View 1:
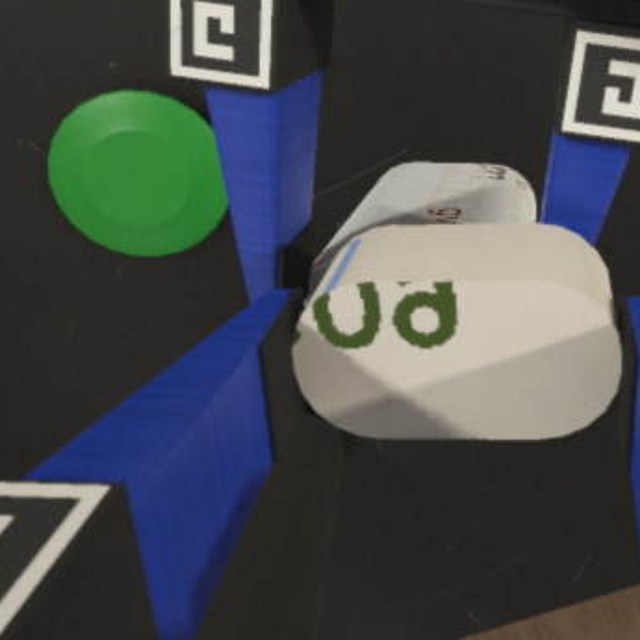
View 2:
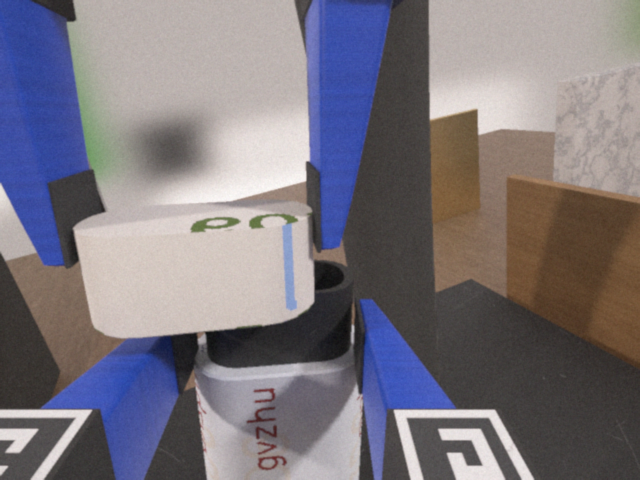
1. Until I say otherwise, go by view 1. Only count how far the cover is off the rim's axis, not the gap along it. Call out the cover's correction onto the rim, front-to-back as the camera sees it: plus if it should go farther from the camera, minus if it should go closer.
+21.9 mm
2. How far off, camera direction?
21.9 mm too close to the camera.
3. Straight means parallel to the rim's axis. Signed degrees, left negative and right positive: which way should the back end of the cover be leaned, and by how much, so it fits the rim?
-2°
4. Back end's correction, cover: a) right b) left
b
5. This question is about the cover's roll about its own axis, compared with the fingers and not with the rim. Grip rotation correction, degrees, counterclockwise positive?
-2°
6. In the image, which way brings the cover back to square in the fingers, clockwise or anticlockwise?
clockwise
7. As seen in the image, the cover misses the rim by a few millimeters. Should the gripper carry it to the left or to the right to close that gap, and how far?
To the left, 8.7 mm
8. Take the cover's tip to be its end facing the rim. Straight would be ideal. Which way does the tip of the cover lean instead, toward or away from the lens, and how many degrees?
Toward the lens, 3°
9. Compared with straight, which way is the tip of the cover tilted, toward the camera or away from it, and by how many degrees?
Toward the camera, 3°
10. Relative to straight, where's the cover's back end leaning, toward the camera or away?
It's leaning away from the camera.
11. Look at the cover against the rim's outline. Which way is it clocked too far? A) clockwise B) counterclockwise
B
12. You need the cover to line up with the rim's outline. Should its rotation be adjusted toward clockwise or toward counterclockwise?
It should be adjusted toward clockwise.
